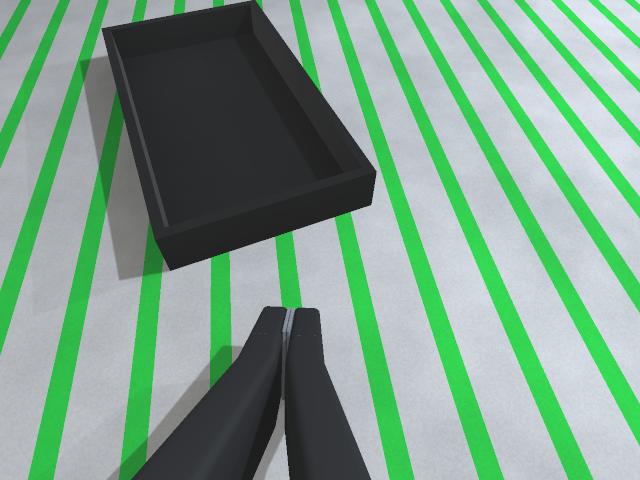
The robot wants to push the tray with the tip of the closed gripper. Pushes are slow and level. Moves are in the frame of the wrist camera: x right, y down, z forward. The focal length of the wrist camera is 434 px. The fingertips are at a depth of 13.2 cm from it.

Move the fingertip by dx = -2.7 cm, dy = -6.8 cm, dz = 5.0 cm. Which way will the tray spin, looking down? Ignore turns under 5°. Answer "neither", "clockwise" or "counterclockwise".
neither
